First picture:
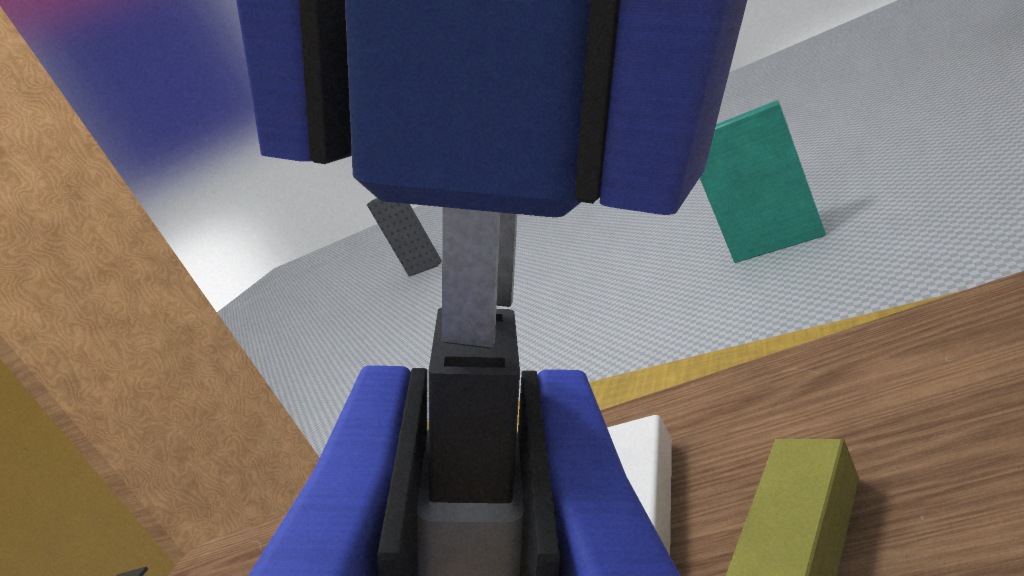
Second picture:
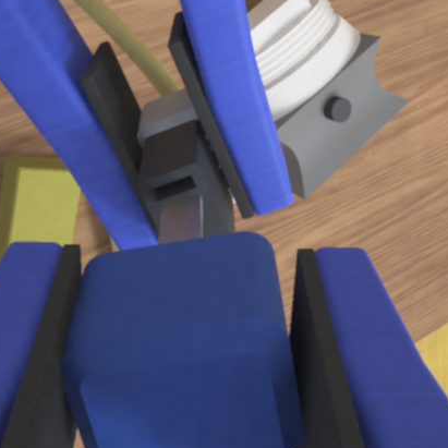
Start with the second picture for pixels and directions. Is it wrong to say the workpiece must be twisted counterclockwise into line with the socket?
No

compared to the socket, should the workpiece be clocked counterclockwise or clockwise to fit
counterclockwise

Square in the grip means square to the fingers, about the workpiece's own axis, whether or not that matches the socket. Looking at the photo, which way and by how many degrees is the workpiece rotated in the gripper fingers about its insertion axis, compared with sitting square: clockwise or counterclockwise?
counterclockwise, 11.8°

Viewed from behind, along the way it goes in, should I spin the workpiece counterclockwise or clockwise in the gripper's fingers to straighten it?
clockwise

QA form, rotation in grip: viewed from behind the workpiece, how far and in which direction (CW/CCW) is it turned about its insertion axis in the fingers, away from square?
11.8° CCW

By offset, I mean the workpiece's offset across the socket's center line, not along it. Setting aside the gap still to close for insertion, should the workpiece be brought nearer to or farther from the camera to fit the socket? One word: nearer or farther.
nearer

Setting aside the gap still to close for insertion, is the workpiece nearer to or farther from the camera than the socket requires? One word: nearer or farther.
farther

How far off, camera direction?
2 mm too far from the camera.
